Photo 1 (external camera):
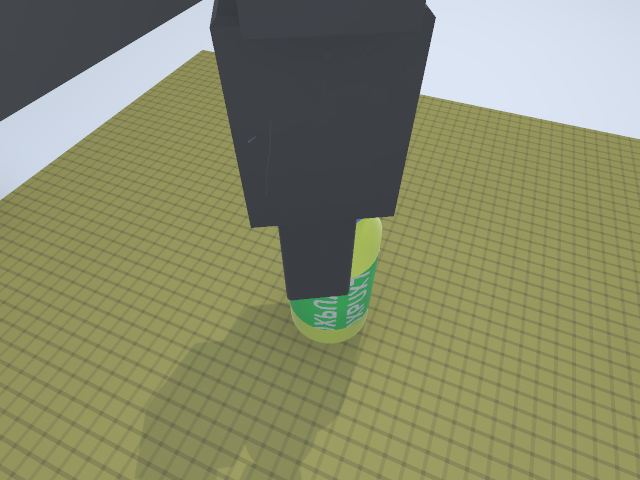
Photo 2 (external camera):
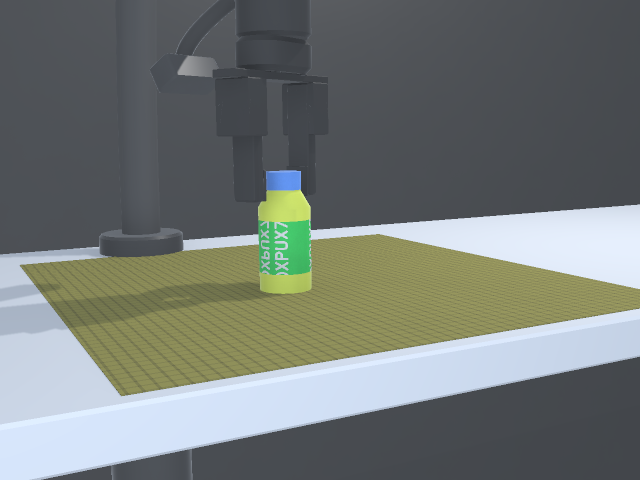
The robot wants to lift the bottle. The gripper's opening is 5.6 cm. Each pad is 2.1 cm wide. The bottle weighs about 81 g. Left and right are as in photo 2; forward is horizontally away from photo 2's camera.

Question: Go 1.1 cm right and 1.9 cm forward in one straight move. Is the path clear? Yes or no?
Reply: No
